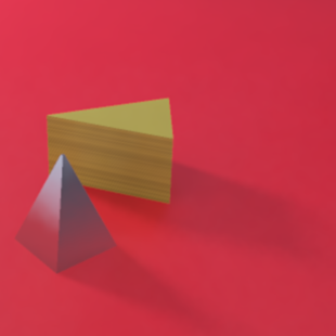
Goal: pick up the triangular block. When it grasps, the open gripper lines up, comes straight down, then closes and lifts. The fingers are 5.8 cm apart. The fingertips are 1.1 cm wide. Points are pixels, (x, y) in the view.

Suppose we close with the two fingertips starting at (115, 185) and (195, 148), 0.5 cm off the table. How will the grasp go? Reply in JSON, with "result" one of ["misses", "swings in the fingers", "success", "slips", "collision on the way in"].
{"result": "collision on the way in"}
